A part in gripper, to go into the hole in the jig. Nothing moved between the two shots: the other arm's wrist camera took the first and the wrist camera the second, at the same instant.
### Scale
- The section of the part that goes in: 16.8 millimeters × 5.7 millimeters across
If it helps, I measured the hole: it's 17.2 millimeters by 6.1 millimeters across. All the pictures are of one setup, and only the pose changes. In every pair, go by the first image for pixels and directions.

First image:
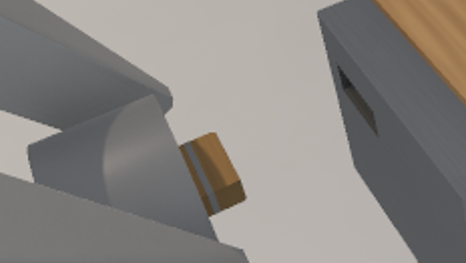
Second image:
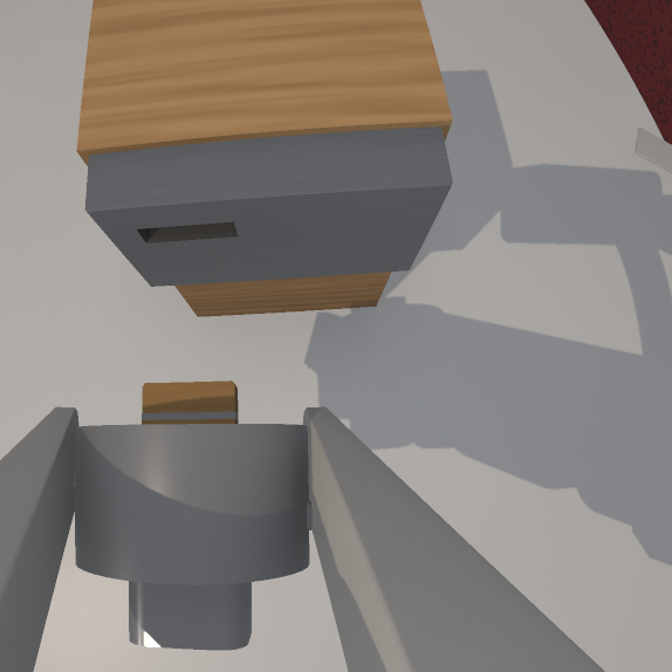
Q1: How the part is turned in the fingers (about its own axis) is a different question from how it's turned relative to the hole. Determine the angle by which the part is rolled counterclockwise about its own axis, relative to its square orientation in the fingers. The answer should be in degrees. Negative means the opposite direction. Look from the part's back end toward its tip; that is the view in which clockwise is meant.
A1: 10.2
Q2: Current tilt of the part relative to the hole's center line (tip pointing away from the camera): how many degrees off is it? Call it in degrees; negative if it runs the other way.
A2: 0.0
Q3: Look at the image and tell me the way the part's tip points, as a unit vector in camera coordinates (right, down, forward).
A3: [0.87, -0.37, 0.32]
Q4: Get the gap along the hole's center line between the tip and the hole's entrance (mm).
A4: 29

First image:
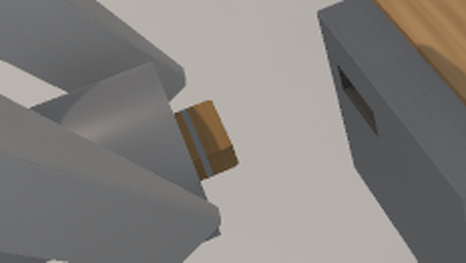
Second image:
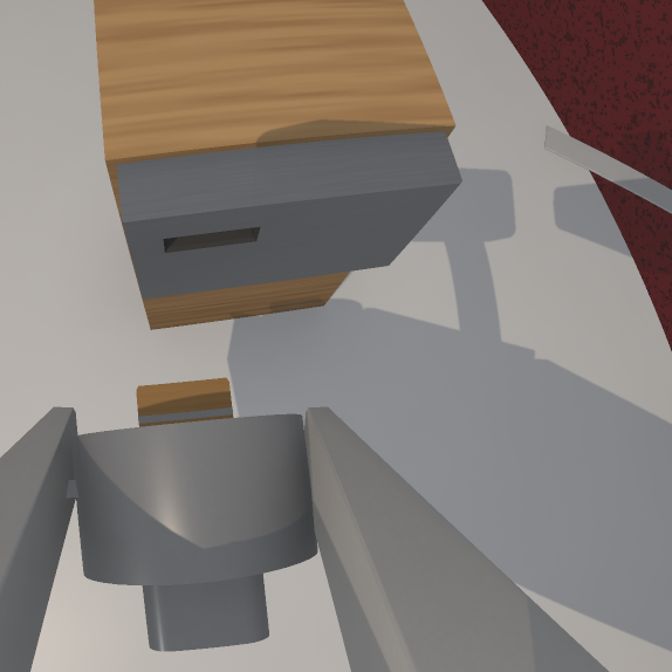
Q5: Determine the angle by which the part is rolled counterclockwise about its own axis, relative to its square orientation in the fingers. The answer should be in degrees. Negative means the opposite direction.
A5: 0.0
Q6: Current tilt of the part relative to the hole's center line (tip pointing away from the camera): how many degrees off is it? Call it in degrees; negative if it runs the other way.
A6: -1.6
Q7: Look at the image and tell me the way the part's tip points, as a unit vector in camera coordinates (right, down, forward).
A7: [0.89, -0.35, 0.29]
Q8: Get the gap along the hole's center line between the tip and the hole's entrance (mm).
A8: 27

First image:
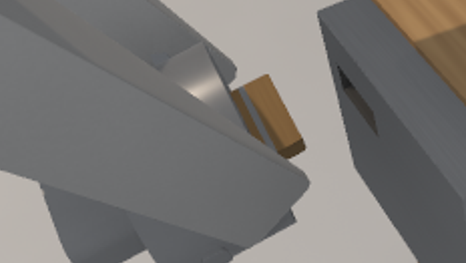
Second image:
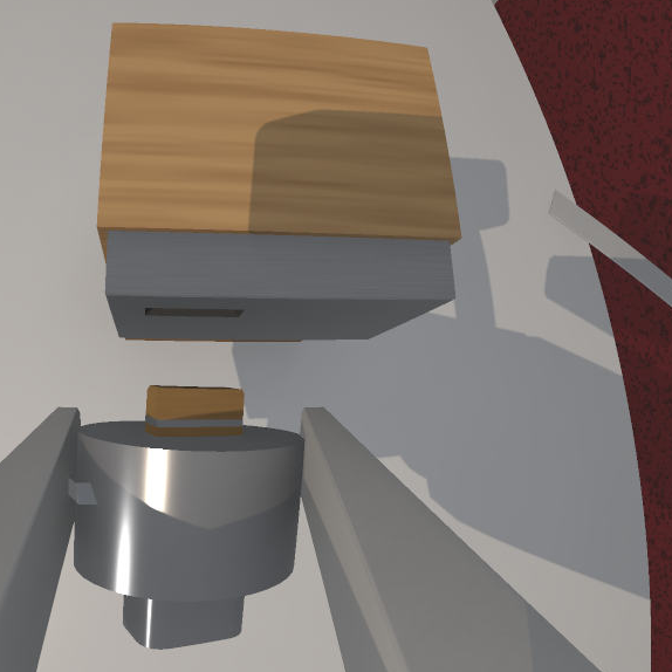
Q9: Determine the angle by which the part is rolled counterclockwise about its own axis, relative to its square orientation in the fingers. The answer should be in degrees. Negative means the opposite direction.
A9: -25.6
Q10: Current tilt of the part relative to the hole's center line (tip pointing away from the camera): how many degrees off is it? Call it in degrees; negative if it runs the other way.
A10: -7.1
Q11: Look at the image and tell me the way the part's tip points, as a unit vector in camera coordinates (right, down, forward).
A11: [0.87, -0.45, 0.20]
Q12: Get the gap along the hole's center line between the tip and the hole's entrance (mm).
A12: 15

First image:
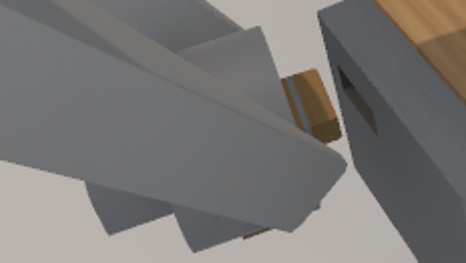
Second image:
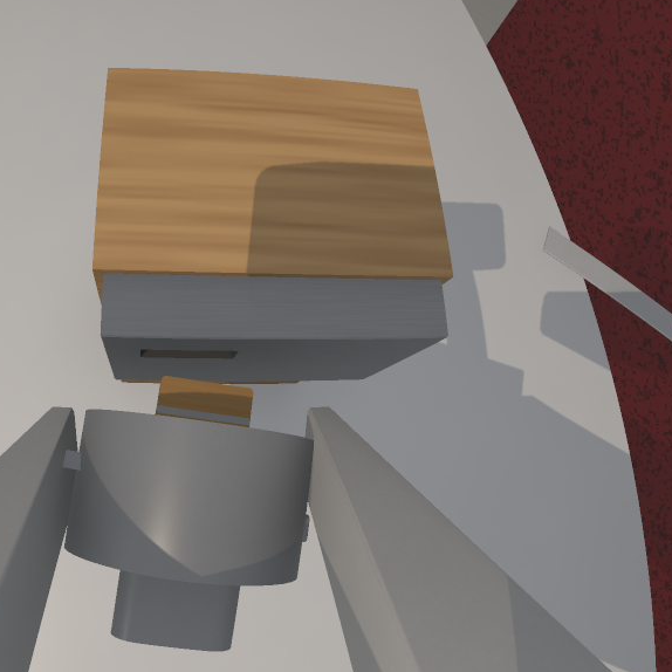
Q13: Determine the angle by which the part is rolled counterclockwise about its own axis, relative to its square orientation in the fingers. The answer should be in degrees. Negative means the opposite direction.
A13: -5.0
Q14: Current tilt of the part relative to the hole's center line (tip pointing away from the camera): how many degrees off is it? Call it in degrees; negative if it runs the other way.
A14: -6.3
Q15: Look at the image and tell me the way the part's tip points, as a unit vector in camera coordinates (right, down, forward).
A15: [0.93, -0.30, 0.21]
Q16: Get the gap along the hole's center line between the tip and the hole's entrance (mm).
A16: 7

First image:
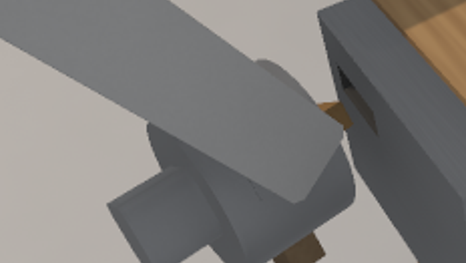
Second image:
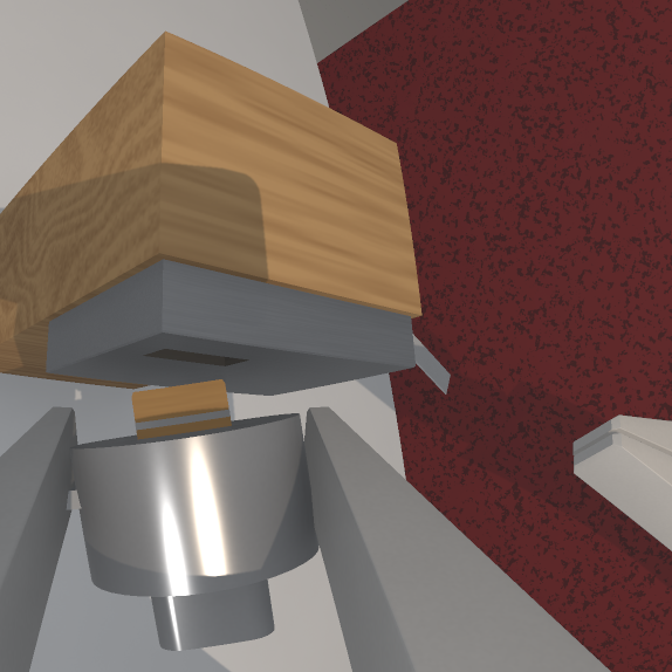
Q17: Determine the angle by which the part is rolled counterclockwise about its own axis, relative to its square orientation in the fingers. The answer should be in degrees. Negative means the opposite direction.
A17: -0.5
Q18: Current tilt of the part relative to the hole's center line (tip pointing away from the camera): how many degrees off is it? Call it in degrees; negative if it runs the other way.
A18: 7.7
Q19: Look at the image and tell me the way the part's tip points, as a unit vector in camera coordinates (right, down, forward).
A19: [0.76, -0.47, 0.44]
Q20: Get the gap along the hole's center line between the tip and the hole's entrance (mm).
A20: 5
